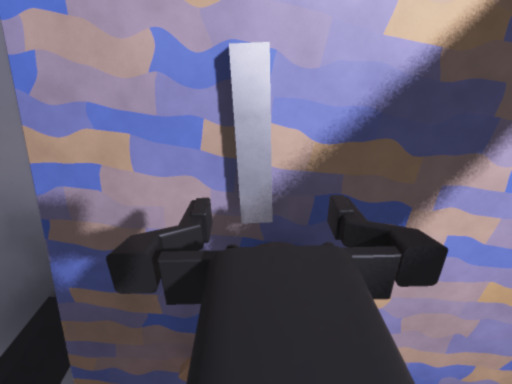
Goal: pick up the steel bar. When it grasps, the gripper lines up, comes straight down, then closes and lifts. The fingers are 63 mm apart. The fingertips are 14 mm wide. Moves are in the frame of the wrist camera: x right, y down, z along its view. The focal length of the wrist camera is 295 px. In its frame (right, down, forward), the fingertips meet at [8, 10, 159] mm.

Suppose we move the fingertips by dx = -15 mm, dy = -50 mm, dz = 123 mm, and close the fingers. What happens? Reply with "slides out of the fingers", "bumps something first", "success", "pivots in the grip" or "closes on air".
success

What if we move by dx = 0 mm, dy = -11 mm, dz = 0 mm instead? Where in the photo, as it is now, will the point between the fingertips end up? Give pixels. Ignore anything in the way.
[270, 190]

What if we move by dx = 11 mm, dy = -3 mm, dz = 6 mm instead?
[288, 203]
